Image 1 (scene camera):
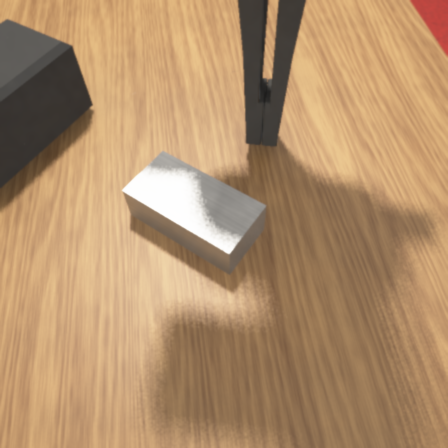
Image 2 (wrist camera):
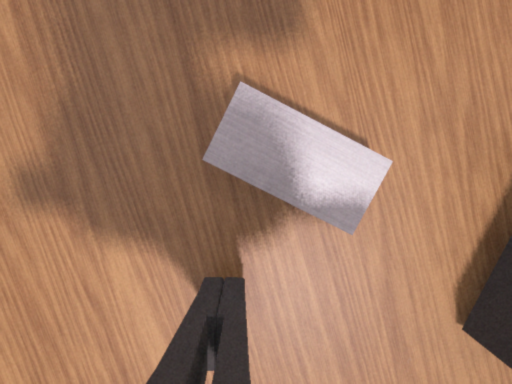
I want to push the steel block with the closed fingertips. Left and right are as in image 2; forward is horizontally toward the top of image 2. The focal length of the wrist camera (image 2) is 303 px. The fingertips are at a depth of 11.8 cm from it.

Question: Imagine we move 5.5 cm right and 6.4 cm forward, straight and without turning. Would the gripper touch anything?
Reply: Yes.
